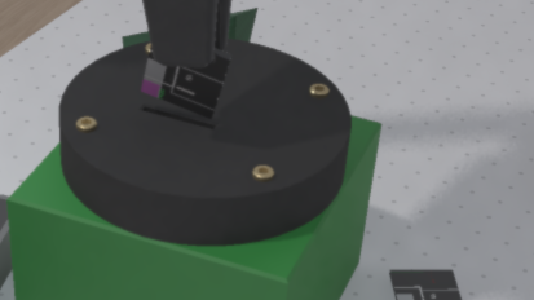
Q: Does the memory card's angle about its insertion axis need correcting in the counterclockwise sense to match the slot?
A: No.

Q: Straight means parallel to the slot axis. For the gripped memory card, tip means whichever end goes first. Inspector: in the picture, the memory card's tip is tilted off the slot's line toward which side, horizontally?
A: Left

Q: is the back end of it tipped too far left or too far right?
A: right

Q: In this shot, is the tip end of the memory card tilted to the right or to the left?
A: It's tilted to the left.

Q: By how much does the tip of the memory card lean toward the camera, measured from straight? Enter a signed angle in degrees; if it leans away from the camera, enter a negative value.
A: -24°
